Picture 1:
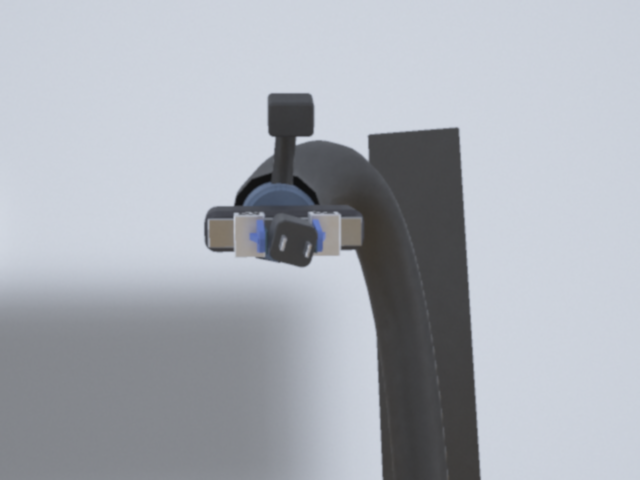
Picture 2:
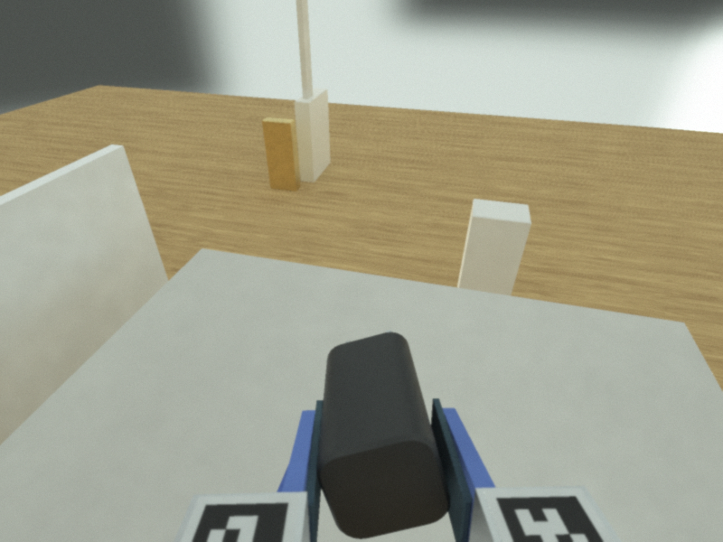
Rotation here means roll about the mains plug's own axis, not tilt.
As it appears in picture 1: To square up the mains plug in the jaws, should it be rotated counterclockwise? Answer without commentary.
yes
